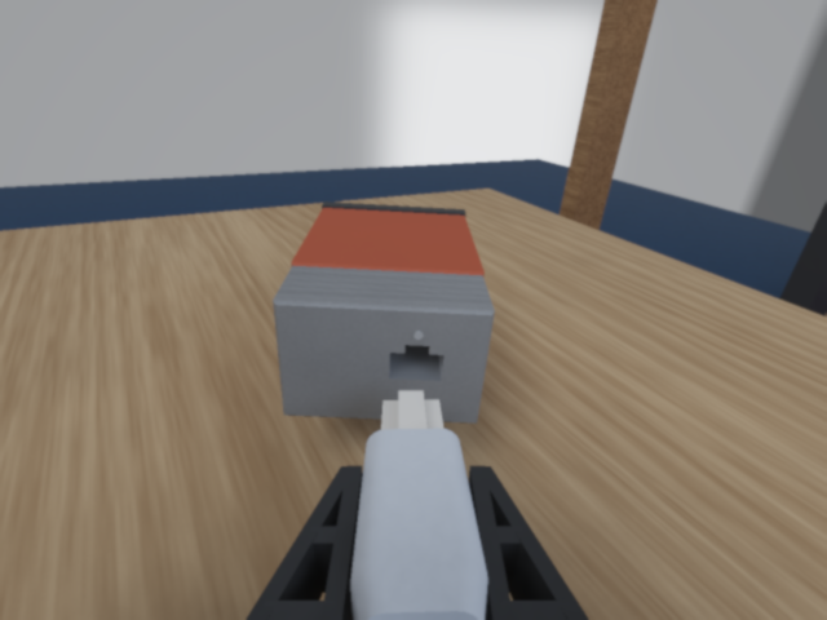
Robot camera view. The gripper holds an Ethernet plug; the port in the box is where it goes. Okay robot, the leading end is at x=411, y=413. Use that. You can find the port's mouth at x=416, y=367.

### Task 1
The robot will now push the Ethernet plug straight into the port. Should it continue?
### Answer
Not yet. Swing the Ethernet plug's tail end 9° further from the camera, pivoting on its leading end. Roll it 3° clockwise, as seen from its tail end. Move the Ethernet plug 1 mm to the right and 4 mm nearer to the camera. Then slide it straight in.

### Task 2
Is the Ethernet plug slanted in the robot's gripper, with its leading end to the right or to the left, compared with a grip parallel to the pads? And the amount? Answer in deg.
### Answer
2° left

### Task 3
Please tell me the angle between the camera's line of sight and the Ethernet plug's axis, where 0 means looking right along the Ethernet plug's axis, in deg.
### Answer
31

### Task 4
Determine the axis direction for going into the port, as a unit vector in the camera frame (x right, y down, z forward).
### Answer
[0.00, -0.48, 0.88]

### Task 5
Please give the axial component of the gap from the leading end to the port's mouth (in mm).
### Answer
12

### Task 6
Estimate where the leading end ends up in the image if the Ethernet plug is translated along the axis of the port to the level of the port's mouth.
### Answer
x=411, y=380

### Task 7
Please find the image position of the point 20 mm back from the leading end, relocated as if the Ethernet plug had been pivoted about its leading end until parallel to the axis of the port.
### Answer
x=411, y=489
